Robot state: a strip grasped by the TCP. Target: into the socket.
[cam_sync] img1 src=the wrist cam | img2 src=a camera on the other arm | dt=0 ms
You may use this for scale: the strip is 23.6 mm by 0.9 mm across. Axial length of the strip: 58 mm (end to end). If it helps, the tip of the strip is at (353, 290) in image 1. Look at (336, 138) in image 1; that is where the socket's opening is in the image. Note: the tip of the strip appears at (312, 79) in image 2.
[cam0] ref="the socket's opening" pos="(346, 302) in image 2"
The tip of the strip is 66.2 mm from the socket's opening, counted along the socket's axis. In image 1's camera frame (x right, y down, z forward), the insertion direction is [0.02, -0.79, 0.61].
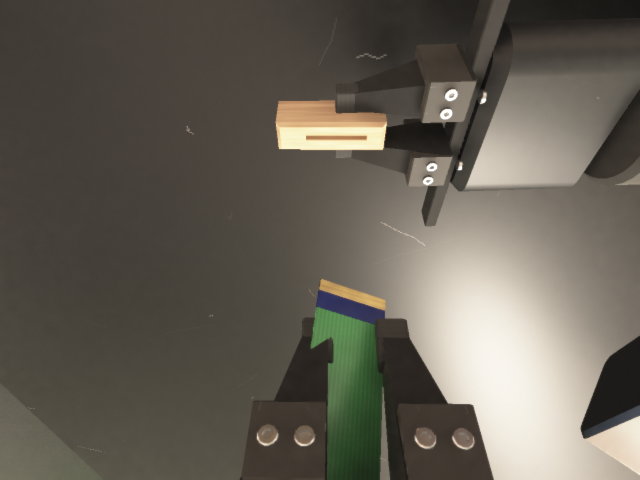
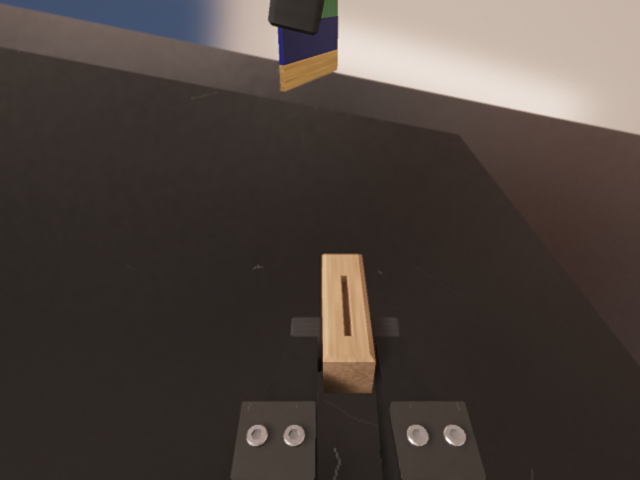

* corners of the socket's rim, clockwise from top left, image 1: (306, 136), (366, 136), (366, 140), (306, 140)
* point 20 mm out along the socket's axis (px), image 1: (336, 171)
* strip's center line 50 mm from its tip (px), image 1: (338, 461)
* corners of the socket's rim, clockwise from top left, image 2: (341, 274), (347, 274), (352, 335), (344, 335)
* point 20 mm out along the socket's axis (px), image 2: (349, 250)
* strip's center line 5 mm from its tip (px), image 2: (312, 50)
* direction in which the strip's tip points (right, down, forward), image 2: [0.00, 0.85, 0.52]
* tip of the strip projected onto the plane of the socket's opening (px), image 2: (315, 316)
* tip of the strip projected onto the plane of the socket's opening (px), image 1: (348, 155)
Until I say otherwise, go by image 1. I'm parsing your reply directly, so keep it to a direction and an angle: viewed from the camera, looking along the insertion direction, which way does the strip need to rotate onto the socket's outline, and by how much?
counterclockwise 24°
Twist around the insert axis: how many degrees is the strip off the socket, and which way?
24°, clockwise
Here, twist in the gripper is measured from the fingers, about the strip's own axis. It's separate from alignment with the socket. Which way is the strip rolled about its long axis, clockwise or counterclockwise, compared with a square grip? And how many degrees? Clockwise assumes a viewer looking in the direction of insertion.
clockwise, 24 degrees
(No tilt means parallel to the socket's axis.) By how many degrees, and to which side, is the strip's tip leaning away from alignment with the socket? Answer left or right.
6 degrees, right
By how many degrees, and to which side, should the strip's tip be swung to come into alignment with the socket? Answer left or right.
6 degrees, left
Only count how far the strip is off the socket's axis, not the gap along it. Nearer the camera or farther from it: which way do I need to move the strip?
Nearer the camera.
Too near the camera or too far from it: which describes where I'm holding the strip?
Too far from it.
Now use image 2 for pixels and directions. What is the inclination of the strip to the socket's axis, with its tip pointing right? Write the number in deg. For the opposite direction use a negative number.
0
